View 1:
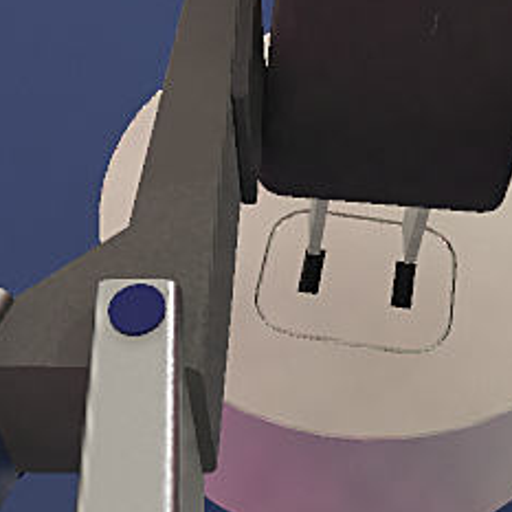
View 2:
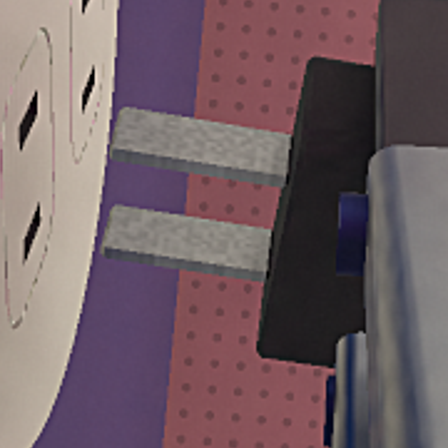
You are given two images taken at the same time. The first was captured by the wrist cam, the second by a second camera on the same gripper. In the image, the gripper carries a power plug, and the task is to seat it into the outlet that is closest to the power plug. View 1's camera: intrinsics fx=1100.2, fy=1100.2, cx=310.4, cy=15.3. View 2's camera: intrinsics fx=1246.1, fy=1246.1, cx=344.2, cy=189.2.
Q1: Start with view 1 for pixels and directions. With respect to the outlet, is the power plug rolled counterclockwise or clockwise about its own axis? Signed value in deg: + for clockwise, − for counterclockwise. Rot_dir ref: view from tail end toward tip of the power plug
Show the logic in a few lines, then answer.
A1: Across its tip, its midline runs from (308, 236) to (413, 244)
Matched to the outlet, that would run from (308, 229) to (413, 251)
So it's rolled about 9° counterclockwise
Answer: -9
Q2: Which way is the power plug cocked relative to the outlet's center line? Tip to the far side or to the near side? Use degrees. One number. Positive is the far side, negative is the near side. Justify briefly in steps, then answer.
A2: If it were straight, the power plug would be seen about 38° from end-on
It's seen about 38° from end-on
Its tail end leans 38 - 38 = 0°
Answer: 0
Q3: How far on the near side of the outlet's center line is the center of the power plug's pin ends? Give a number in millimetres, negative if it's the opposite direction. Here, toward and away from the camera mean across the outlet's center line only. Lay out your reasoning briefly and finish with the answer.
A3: View 1: tip at (361, 240), outlet at (357, 277)
View 2: tip at (109, 183), outlet at (30, 177)
Let g be the gap along the axis, d the offset away from view 1's camera, and s the offset to the right in view 1
s ≈ 0.0 mm
In view 1 it looks 4.8 mm out along the axis: 0.59 g + 0.81 d = 4.8
In view 2 it looks 7.5 mm out along the axis: 0.98 g + 0.16 d + 0.12 s = 7.5
Solving: g = 7.6 mm, d = 0.4 mm
Answer: -0.4
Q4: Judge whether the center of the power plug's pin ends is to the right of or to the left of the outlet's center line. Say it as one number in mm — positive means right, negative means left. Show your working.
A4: Tip at (361, 240), outlet at (357, 277)
Gap along the axis ≈ 7.6 mm
Pushed straight in, it lands at (358, 274)
Its miss has a component of 0.4 px right
Scale that way ≈ 7.28 px/mm
Offset = 0.4 / 7.28 = 0.1 mm
Answer: 0.1
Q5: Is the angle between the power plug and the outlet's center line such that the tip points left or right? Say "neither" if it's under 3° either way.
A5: left
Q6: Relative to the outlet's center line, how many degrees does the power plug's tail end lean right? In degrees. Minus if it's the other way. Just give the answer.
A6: 5
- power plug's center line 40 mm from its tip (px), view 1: (410, 16)
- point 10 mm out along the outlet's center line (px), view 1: (361, 231)
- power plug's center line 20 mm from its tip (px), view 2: (312, 215)
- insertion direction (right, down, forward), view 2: [-0.99, -0.09, -0.05]
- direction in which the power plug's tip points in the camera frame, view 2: [-0.98, -0.16, -0.10]
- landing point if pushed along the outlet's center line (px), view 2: (31, 175)
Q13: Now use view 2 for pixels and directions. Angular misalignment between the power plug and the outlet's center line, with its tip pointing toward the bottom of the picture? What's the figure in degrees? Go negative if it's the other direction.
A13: -4
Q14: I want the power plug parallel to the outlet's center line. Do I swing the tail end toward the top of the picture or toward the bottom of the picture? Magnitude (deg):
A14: up, 4°
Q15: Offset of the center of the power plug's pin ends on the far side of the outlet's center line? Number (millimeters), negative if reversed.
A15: 0.4
